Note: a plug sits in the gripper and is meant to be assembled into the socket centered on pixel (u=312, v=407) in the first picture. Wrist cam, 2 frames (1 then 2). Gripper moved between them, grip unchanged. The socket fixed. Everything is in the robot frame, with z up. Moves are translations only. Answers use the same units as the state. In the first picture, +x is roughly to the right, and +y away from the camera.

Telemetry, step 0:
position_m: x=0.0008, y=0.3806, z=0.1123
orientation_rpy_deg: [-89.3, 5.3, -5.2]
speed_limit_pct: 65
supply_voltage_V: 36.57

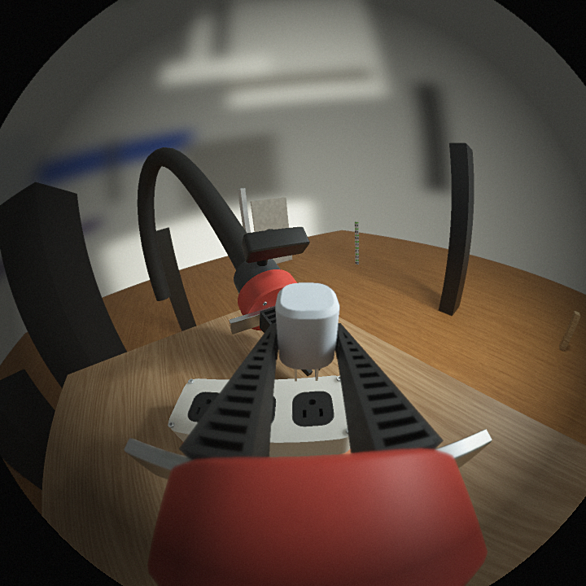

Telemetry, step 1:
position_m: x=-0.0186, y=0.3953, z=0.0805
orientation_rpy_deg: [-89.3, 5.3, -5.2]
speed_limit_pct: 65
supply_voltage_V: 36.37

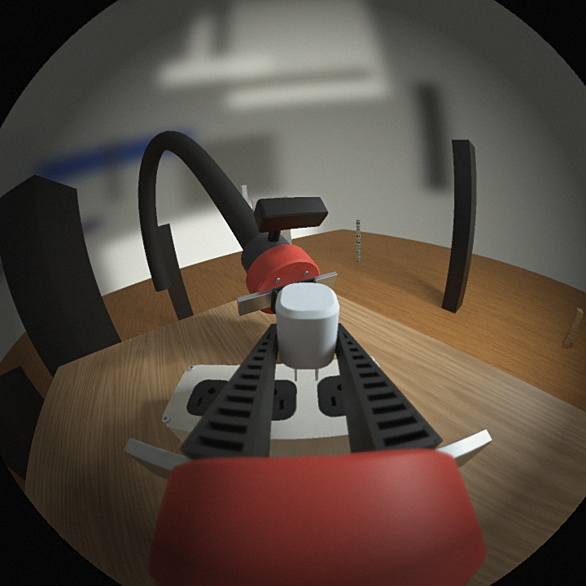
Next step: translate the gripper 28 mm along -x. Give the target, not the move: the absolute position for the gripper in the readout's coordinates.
x=-0.0466, y=0.3953, z=0.0805
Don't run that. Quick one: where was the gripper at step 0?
x=0.0008, y=0.3806, z=0.1123
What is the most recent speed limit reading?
65%
